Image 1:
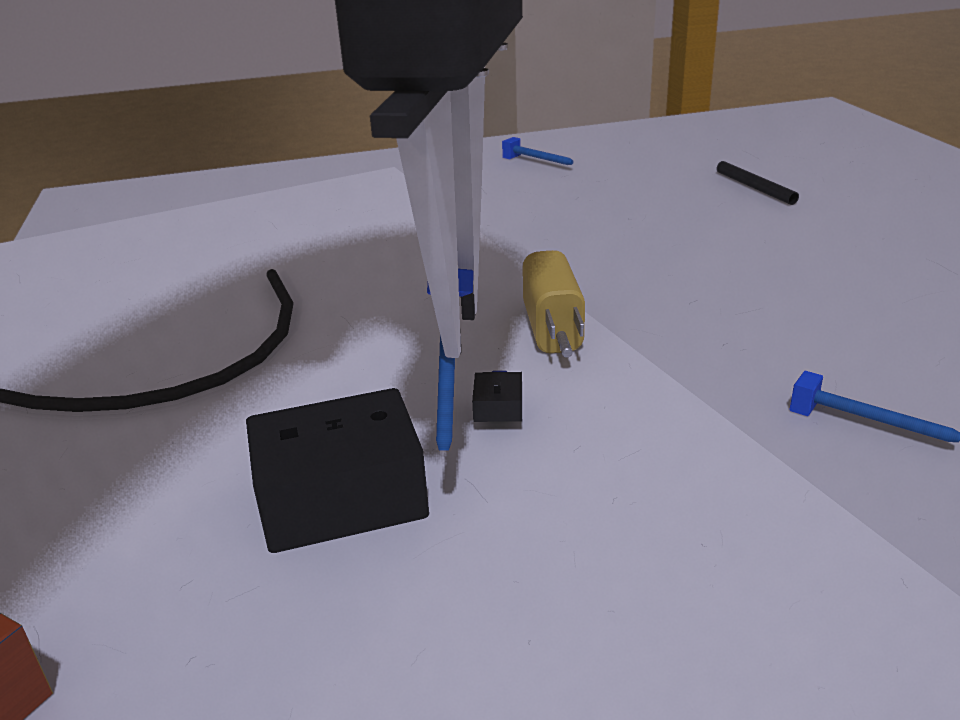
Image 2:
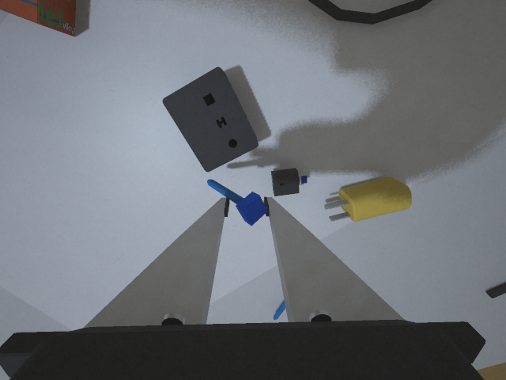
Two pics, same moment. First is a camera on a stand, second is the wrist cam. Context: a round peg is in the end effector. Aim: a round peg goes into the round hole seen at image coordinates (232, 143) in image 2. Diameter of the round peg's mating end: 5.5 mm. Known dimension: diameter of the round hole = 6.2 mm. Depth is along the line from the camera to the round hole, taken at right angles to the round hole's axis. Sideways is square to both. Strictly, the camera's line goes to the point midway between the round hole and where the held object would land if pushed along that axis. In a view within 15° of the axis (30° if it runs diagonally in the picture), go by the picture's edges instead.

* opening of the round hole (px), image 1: (378, 415)
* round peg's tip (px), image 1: (443, 450)
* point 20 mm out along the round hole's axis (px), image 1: (373, 369)
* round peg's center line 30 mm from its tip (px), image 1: (447, 362)
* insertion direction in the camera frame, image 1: [0.04, 0.85, 0.52]
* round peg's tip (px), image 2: (209, 181)
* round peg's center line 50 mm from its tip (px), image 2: (244, 204)
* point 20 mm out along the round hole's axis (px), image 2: (231, 149)
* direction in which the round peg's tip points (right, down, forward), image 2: [-0.57, -0.30, 0.76]
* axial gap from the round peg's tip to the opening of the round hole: 1.1 mm
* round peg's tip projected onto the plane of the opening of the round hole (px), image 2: (209, 180)
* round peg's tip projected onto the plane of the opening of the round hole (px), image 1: (443, 452)
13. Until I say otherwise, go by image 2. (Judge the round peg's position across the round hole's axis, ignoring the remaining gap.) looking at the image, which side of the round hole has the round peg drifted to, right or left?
left
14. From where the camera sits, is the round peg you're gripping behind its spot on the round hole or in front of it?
Behind
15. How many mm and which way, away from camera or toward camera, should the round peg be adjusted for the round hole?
33.7 mm toward the camera.
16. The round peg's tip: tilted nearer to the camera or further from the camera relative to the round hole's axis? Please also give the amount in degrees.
further, 16°
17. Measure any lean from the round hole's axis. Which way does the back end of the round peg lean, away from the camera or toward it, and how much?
Toward the camera, 16 degrees.
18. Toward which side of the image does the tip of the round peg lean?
Left
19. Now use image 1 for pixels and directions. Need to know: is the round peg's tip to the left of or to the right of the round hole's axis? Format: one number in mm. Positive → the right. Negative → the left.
21.4
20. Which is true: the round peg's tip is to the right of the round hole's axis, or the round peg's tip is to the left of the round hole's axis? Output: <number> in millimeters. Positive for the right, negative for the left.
21.4
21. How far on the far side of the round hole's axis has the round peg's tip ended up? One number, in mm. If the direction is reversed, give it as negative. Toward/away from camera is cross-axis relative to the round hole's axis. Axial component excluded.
-26.8
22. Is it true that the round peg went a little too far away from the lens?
No
